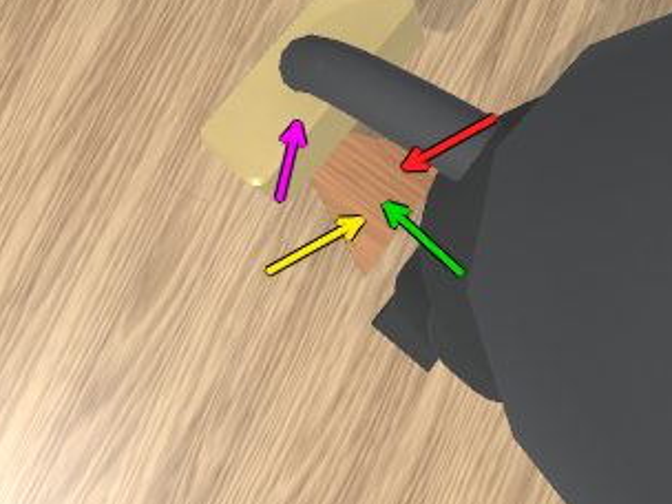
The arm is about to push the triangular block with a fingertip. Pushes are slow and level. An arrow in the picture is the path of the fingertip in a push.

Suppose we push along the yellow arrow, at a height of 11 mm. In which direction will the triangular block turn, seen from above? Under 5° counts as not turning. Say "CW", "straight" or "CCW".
CCW
